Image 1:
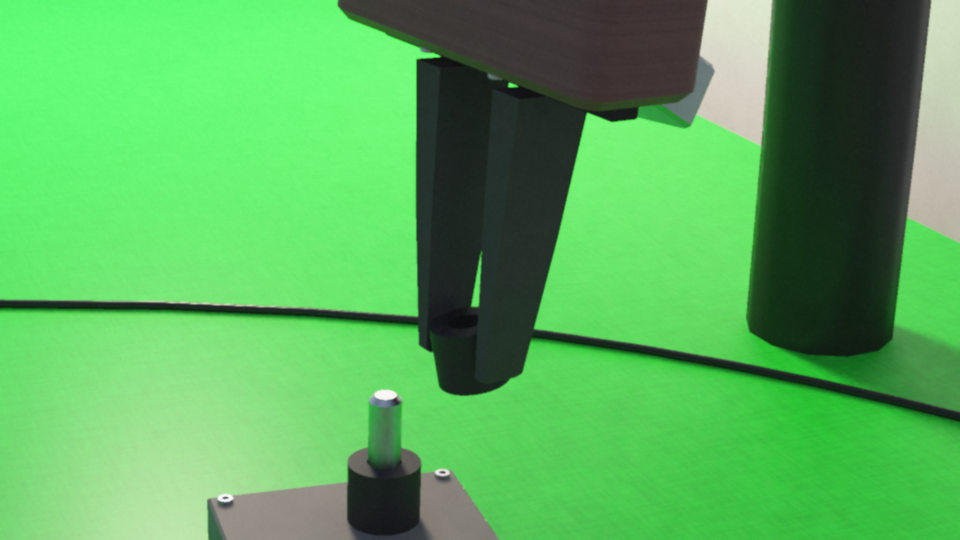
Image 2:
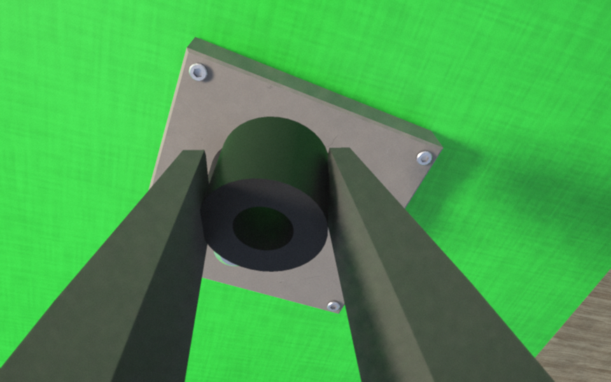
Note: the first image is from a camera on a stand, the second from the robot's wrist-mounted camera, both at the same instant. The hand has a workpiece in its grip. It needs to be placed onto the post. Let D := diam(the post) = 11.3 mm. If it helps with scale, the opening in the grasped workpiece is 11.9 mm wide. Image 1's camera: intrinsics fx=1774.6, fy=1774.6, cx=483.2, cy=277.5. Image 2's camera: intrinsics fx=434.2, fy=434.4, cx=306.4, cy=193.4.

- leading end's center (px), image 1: (475, 379)
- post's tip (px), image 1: (385, 394)
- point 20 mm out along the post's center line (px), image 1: (386, 339)
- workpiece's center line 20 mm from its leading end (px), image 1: (466, 326)
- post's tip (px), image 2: (233, 255)
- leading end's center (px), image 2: (275, 163)
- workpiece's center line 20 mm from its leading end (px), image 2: (264, 223)
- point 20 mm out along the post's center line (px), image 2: (225, 310)
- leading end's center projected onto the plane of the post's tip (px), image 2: (275, 158)
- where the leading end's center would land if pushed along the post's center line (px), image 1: (474, 386)

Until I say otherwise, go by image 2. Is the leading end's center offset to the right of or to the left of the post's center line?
right

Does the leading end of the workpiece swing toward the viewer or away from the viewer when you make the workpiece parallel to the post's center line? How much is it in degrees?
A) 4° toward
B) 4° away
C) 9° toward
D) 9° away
D

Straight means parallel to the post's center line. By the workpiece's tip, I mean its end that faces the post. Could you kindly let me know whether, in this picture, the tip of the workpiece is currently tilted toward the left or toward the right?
The tip is tilted toward the right.

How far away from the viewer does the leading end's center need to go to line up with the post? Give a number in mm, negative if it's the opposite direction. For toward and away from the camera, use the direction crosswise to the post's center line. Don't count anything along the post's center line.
30

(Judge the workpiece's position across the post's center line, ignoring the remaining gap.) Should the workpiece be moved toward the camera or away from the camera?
away from the camera
